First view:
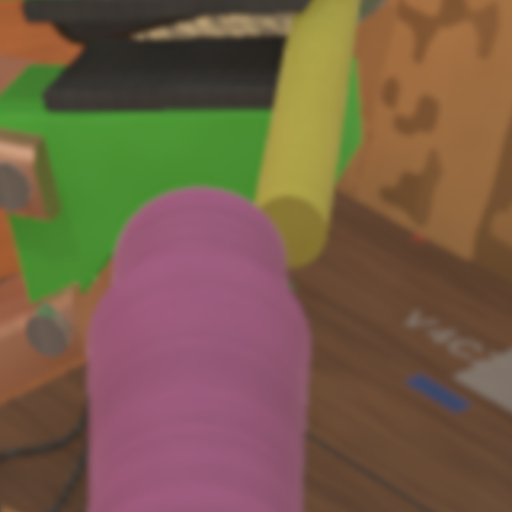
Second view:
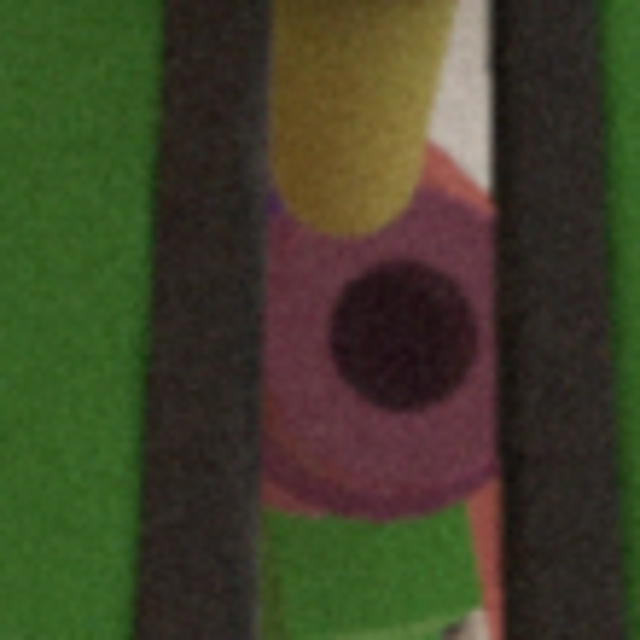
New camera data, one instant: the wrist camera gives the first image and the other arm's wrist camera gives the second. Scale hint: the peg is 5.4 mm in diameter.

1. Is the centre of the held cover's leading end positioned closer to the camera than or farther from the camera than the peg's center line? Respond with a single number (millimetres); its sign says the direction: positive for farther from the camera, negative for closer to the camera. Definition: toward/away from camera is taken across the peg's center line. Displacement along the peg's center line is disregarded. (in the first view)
-1

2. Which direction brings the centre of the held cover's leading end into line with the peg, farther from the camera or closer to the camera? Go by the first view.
Farther

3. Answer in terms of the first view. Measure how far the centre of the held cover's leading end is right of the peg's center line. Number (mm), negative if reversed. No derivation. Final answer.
-5

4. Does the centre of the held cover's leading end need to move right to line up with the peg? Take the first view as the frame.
Yes
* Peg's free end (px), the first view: (288,232)
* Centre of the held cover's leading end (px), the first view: (200,266)
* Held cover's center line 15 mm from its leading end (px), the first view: (197,409)
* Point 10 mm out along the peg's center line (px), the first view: (274,312)
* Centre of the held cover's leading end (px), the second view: (403,335)
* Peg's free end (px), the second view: (345,162)
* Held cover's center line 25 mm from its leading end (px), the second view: (349,365)
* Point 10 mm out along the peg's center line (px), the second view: (338,219)
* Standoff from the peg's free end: 8 mm
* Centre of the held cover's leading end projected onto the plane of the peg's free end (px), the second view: (413,299)
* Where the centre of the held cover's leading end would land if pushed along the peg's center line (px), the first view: (214,206)

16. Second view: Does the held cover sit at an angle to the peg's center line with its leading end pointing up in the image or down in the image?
Down

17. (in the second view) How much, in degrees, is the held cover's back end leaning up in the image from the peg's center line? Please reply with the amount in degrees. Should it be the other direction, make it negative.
6

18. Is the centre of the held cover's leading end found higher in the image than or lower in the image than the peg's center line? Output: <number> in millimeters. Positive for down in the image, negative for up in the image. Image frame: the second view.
5

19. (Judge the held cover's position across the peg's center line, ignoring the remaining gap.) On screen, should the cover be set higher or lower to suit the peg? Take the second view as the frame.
higher
